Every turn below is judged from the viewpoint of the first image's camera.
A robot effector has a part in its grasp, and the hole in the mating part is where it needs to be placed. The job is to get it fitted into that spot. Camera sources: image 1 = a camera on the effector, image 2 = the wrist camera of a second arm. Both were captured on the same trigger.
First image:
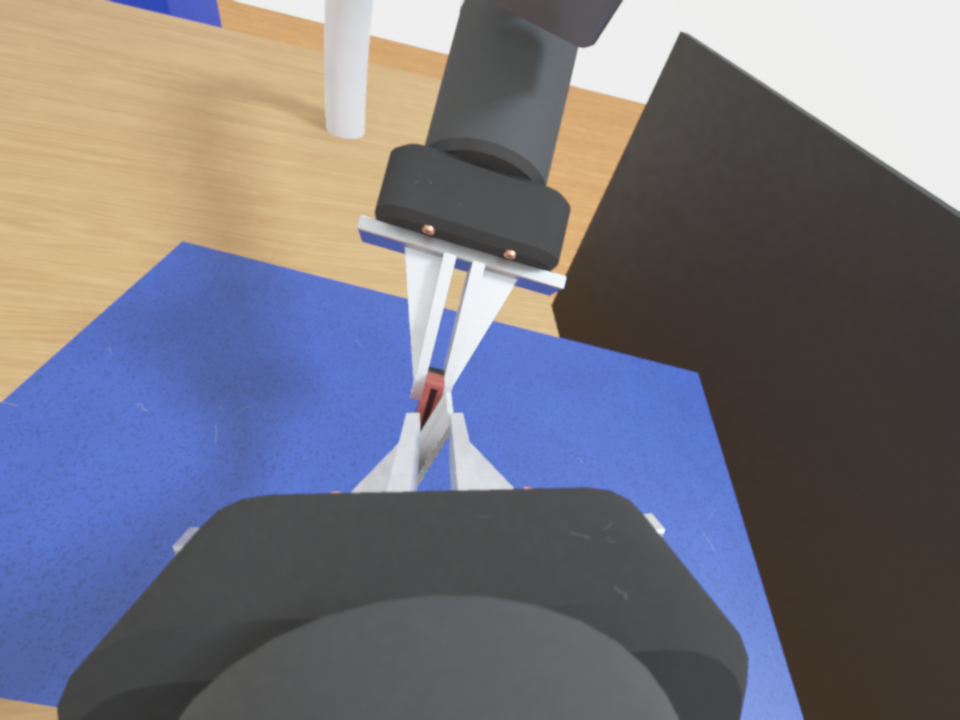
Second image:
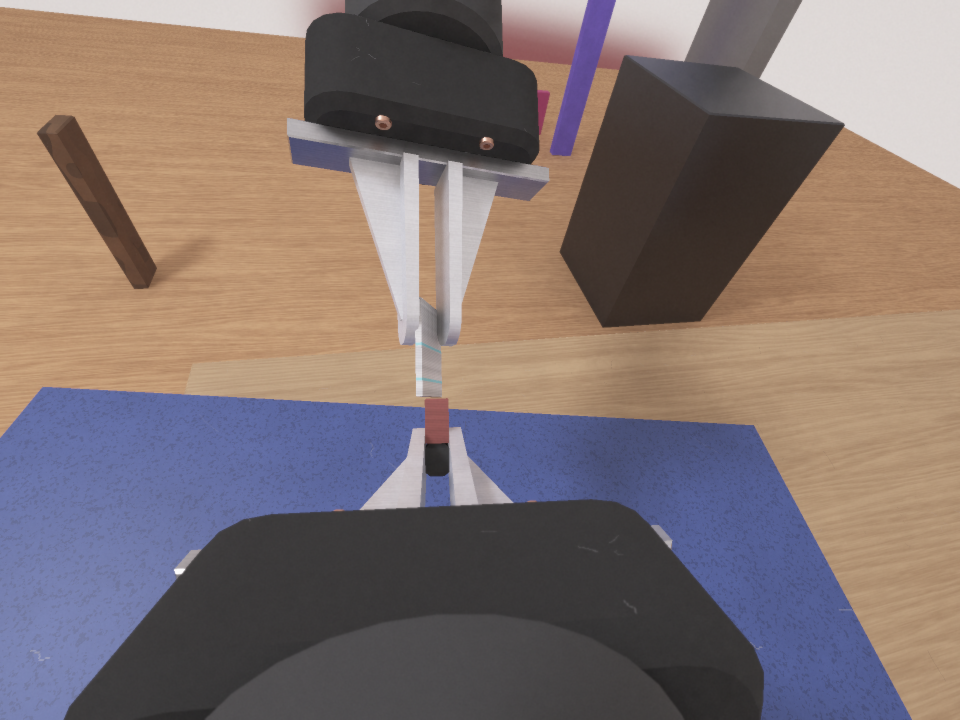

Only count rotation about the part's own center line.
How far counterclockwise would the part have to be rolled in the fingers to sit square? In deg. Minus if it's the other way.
+30
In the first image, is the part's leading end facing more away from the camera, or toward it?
Away
